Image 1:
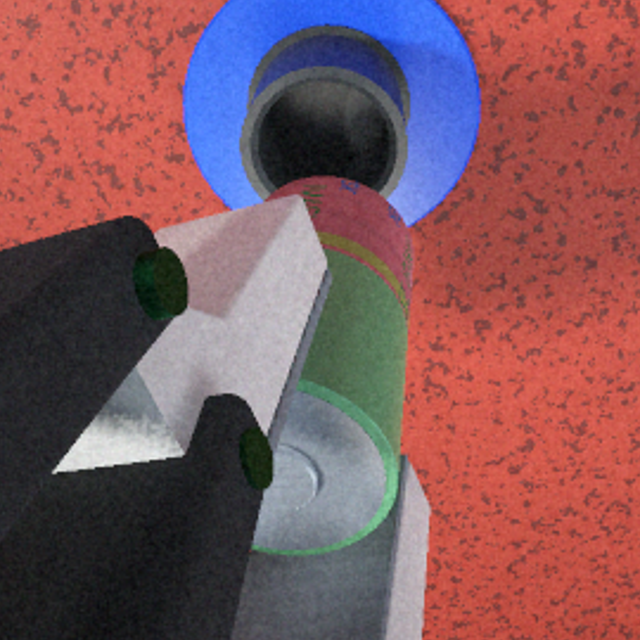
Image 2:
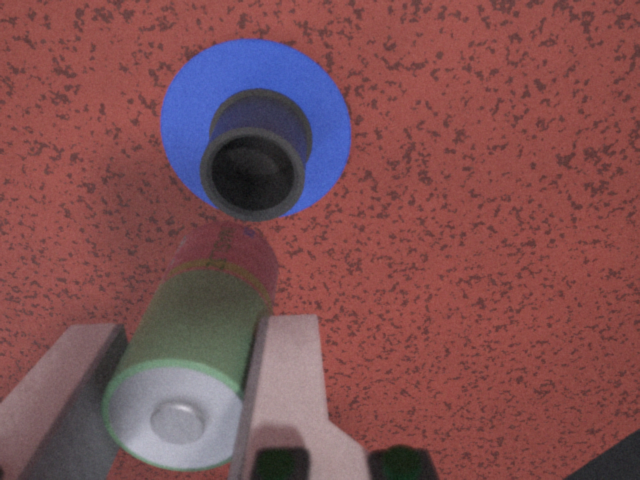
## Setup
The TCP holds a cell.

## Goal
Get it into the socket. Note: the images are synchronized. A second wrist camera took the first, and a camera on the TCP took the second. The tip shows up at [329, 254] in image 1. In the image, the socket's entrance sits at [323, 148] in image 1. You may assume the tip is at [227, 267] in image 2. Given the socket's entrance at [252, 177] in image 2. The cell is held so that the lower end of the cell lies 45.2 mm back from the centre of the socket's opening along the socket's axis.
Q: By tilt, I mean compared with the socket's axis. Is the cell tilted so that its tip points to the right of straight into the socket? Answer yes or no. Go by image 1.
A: yes
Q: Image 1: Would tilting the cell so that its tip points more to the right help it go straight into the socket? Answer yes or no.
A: no
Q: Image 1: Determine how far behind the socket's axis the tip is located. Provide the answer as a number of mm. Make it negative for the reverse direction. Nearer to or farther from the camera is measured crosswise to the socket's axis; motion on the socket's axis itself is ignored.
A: 0.8
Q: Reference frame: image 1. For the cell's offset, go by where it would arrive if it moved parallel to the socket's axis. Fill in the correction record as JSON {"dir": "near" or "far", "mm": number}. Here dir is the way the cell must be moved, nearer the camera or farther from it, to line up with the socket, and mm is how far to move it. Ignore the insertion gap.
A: {"dir": "near", "mm": 0.8}
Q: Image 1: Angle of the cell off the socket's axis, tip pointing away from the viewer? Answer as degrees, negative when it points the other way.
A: -2
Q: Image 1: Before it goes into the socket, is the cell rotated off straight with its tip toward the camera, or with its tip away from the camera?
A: It's rotated with its tip toward the camera.
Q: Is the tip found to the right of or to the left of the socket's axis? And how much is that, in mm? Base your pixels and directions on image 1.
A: right, 2.5 mm
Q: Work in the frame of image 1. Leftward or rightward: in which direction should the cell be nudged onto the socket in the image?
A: Leftward
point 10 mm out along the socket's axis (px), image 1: [321, 166]
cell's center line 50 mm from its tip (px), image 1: [275, 474]
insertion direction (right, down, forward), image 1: [-0.14, -0.37, 0.92]
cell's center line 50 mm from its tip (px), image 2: [178, 420]
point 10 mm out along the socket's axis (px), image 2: [248, 192]
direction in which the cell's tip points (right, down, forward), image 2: [0.01, -0.47, 0.88]
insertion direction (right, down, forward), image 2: [0.00, -0.56, 0.83]
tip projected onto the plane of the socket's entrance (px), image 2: [247, 182]
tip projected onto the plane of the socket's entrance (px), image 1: [335, 153]
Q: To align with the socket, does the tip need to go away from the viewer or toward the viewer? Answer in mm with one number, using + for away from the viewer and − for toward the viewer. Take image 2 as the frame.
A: -2.4
